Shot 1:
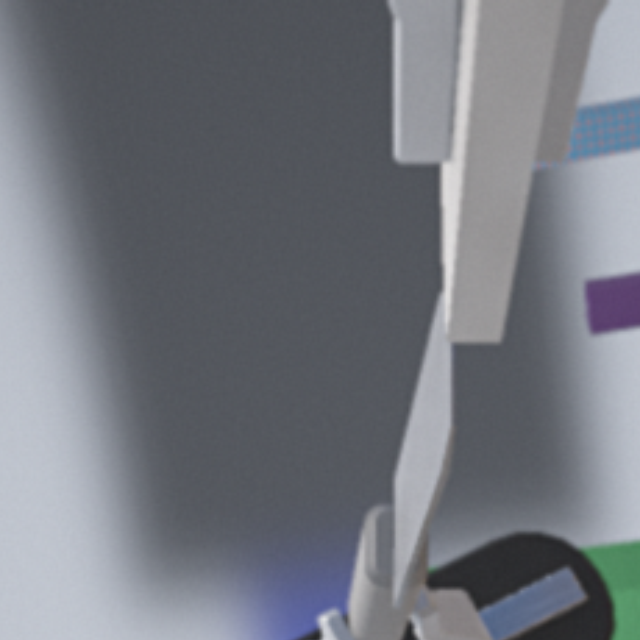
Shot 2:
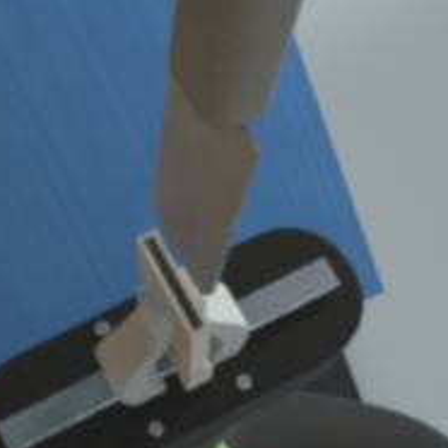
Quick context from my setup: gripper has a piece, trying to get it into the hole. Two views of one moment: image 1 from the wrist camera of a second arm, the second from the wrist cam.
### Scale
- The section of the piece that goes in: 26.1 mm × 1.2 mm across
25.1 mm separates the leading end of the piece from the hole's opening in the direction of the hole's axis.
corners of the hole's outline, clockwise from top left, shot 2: (143, 240), (153, 235), (204, 326), (194, 331)

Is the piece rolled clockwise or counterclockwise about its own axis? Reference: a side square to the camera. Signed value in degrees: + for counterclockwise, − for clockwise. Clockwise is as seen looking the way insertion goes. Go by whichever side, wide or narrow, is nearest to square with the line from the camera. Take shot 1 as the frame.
-15

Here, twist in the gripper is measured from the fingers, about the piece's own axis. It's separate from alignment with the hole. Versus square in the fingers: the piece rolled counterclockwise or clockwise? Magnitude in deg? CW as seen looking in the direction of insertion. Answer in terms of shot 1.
counterclockwise, 28 deg

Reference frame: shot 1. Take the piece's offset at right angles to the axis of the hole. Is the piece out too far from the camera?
No

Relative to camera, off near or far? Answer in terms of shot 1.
Near
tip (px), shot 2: (180, 259)
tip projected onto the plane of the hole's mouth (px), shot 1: (465, 234)
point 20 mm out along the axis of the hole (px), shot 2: (173, 257)
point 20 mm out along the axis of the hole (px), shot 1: (458, 313)
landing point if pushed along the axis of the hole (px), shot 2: (180, 290)
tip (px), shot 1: (452, 353)
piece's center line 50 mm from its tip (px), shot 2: (202, 158)
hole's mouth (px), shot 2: (173, 282)

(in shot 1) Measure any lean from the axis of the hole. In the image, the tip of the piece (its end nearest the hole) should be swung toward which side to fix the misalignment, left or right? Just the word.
left
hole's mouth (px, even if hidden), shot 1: (469, 212)
